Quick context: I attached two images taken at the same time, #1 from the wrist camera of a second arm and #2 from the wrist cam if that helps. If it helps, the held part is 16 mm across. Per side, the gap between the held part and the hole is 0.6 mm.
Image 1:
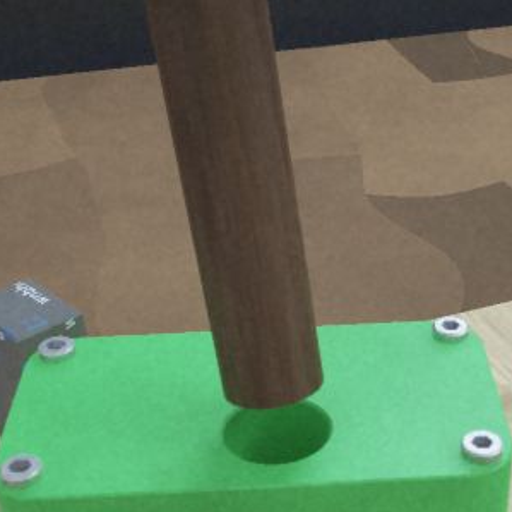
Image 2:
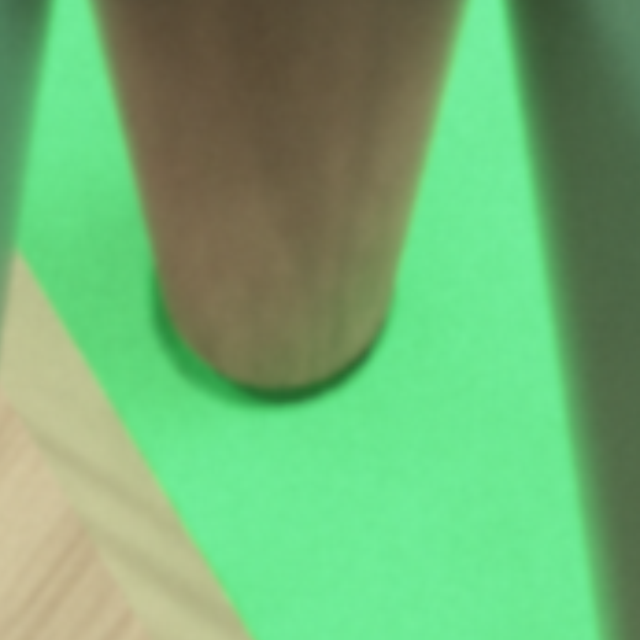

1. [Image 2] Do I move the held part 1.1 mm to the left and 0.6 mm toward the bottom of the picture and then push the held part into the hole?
Not yet. Tilt the held part's tail end 4 degrees to the left and 10 degrees toward the bottom of the picture, pivoting on its tip. Then make that move, and slide it straight in.
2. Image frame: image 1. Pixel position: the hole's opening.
[276, 428]
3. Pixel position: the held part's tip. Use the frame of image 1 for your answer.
[273, 385]
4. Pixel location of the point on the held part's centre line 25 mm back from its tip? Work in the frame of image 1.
[246, 232]
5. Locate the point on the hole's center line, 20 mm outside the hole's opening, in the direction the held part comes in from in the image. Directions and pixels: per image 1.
[268, 321]
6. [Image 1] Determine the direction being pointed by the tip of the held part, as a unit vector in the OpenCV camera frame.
[0.13, 0.88, 0.47]
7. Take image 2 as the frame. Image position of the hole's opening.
[269, 282]
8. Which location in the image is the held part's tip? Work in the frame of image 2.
[277, 267]
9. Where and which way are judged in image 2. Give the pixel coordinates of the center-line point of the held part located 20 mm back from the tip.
[277, 189]
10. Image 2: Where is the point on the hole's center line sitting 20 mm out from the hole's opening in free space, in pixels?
[243, 266]
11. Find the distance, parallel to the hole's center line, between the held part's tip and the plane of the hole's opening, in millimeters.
7.5 mm
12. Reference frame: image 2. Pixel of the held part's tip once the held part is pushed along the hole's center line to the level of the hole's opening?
[285, 272]
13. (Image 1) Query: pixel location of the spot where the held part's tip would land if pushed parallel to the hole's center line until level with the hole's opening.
[276, 424]
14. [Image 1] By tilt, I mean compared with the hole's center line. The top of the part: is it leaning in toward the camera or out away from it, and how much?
Out away from the camera, 9 degrees
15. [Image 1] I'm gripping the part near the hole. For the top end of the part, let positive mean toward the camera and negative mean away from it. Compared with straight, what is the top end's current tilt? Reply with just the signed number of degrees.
-9
